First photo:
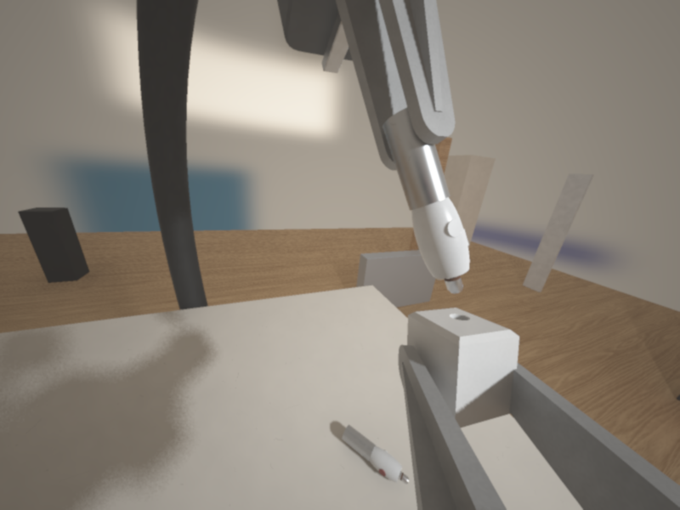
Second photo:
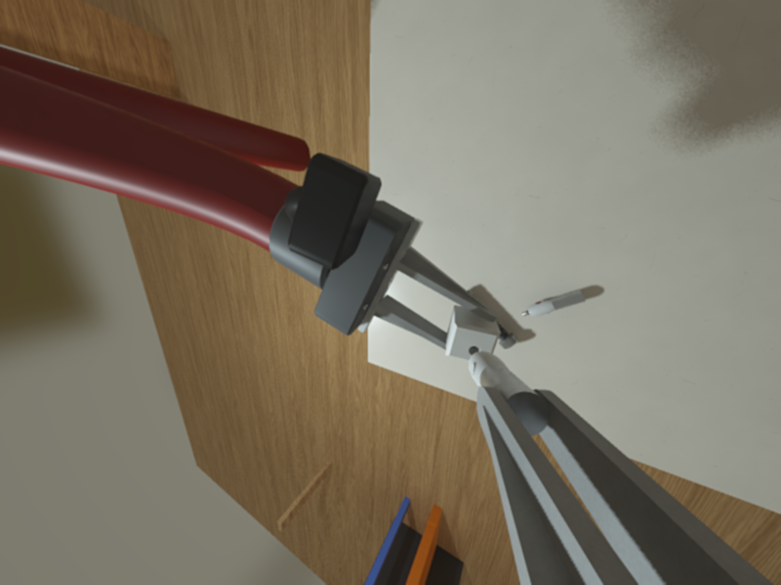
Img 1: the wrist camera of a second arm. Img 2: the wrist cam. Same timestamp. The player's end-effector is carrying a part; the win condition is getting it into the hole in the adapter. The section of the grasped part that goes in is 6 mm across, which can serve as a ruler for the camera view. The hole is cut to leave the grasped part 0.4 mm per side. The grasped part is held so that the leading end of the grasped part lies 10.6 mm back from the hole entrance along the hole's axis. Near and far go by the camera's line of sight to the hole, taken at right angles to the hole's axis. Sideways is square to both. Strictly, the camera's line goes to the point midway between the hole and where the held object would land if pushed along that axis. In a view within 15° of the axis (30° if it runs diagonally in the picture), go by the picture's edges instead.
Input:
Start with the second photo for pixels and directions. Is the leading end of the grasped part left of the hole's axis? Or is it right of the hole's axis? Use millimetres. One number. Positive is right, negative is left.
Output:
1.5
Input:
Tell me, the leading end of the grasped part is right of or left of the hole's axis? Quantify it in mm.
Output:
right, 1.5 mm
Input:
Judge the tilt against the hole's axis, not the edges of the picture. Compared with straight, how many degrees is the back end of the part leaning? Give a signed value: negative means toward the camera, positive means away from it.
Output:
-19°
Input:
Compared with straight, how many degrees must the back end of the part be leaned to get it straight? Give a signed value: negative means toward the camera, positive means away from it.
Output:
+19°
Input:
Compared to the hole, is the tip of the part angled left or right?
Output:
Left.
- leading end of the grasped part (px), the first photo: [456, 291]
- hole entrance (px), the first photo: [459, 317]
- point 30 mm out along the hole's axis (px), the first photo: [463, 243]
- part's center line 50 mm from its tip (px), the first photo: [419, 171]
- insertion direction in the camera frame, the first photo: [-0.01, 1.00, 0.09]
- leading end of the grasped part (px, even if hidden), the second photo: [478, 359]
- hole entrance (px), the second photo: [474, 350]
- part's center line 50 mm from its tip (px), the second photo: [505, 390]
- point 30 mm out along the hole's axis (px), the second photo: [478, 381]
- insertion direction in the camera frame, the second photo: [0.22, -0.34, 0.91]
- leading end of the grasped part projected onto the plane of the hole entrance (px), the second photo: [476, 349]
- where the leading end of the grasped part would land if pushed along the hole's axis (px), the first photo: [454, 316]
